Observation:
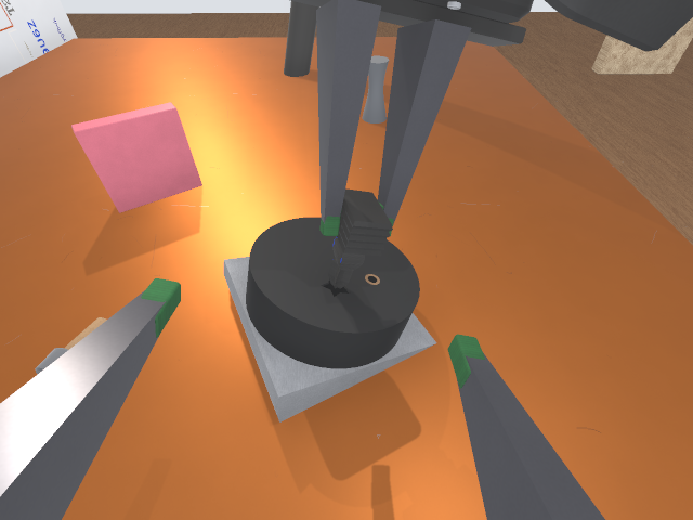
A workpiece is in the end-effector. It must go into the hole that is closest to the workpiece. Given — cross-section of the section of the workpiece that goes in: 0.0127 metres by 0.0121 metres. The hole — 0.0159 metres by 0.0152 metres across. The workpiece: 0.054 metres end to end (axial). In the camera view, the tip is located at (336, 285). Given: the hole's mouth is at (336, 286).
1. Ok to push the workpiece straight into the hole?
Not yet. Roll the workpiece 14° counterclockwise, as seen from its back end. Then guide it straight in.

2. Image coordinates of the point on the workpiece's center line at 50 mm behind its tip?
(362, 212)

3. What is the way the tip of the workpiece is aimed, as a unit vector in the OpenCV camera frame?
[-0.27, 0.77, 0.58]

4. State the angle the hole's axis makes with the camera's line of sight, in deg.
49°

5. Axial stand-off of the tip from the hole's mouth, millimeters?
0.3 mm

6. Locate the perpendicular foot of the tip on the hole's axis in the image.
(336, 285)

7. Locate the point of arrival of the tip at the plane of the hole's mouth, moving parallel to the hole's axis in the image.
(336, 286)
